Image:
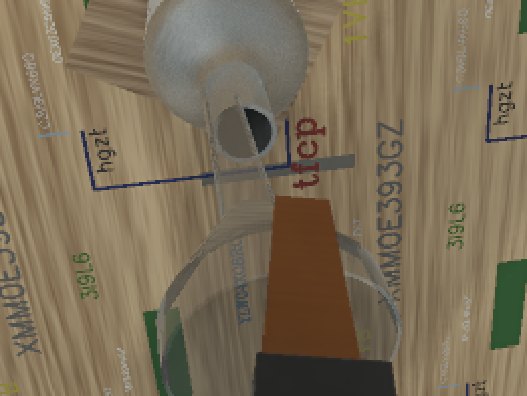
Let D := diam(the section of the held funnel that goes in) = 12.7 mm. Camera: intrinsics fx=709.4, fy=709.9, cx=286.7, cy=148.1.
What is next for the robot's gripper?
Swing the held funnel's back end 2° left and 10° toward the camera, pivoting on its tip. Move the held funnel 4.5 mm right and 10.8 mm away from the camera. Then guide it straight in.
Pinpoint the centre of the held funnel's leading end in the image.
(221, 102)
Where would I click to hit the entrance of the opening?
(244, 133)
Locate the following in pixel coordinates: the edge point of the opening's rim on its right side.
(271, 128)
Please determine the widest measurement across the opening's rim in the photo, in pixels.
55 px
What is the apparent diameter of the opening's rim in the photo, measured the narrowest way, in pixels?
49 px
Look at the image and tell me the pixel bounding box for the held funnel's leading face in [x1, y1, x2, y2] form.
[203, 86, 240, 118]
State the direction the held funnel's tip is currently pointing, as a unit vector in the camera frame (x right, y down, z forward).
[-0.20, -0.58, 0.79]
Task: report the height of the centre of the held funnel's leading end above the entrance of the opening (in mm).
1.0 mm
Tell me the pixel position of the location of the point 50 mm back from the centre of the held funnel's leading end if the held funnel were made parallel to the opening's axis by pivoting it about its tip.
(236, 195)
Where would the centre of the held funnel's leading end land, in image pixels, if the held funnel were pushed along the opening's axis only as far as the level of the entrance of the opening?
(221, 101)
